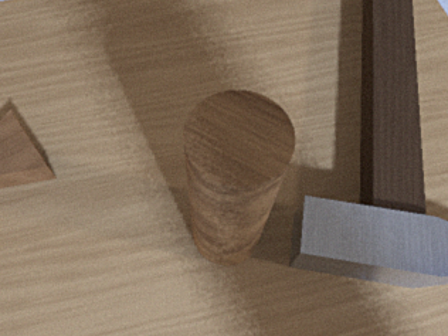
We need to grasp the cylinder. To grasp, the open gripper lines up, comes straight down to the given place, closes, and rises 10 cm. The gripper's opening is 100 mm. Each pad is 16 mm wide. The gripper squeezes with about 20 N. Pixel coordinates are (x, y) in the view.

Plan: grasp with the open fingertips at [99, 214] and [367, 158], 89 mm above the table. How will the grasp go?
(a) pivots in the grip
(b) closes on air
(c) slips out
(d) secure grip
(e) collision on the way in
d
